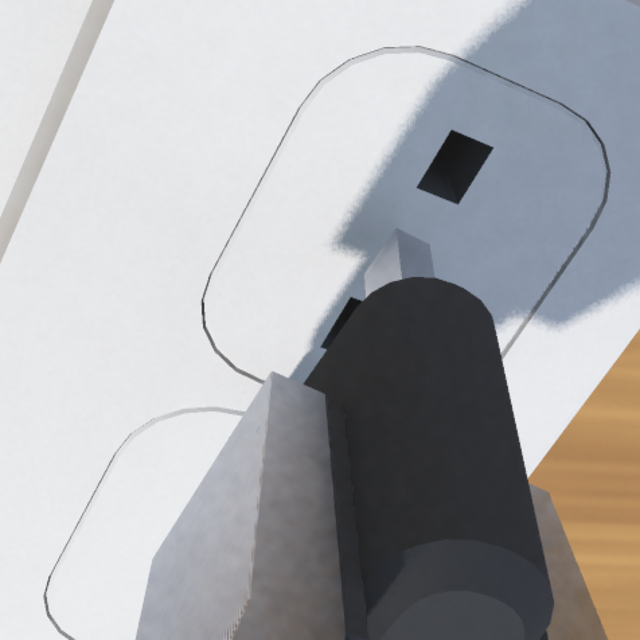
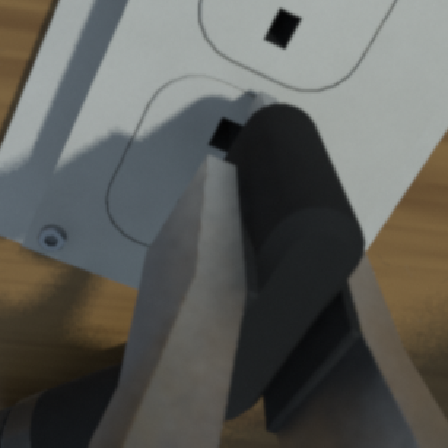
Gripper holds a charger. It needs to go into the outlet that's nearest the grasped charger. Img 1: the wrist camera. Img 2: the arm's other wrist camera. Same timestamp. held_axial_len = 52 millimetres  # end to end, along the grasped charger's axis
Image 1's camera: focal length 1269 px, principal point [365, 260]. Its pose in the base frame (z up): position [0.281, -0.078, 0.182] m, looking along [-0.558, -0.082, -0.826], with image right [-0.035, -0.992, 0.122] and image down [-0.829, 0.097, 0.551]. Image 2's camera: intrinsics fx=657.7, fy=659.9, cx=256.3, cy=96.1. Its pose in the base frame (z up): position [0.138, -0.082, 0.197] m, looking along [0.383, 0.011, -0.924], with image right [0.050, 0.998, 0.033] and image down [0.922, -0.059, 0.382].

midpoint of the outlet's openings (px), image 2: [203, 176]
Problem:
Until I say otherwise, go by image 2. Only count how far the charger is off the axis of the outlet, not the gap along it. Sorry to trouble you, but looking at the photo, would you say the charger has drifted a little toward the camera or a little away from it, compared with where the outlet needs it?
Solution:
toward
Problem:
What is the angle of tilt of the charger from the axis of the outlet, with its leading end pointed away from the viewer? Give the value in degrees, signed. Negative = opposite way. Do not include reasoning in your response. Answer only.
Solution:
-2
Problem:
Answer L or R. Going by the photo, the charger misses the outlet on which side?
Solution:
R
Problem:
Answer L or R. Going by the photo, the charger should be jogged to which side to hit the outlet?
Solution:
L
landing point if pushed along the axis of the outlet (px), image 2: [234, 142]
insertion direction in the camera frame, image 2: [-0.03, -0.38, 0.92]
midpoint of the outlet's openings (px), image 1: [403, 251]
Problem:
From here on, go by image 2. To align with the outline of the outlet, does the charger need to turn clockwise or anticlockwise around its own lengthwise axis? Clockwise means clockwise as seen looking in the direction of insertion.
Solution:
anticlockwise
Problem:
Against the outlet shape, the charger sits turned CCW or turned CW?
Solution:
CW
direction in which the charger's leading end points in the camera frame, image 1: [-0.04, -0.53, 0.85]
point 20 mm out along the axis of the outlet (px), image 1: [435, 369]
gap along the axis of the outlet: 0.29 cm
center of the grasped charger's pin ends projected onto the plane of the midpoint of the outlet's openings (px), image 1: [339, 317]
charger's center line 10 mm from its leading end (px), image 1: [344, 391]
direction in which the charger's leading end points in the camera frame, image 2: [-0.12, -0.41, 0.90]
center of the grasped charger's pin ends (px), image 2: [234, 149]
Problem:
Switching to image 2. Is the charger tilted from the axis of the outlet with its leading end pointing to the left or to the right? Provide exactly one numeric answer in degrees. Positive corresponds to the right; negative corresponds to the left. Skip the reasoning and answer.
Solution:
-5
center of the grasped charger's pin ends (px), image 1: [342, 333]
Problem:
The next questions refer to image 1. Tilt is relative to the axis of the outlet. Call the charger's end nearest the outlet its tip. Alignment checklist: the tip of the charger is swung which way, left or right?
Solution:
right
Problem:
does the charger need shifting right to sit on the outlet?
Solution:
yes
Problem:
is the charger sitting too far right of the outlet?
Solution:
no
